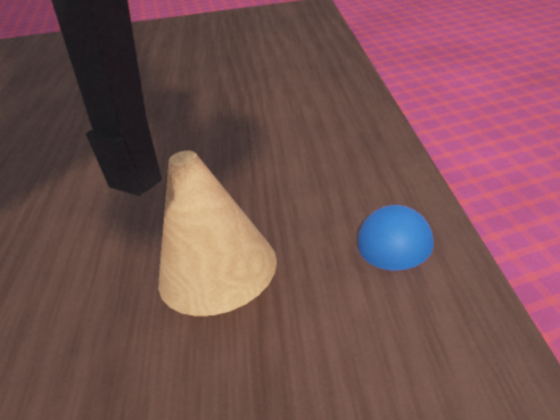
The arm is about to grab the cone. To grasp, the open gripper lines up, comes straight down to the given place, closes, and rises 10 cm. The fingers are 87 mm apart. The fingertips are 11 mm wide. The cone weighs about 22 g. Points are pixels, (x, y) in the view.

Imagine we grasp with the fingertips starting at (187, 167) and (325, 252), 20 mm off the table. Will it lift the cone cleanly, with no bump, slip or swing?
No
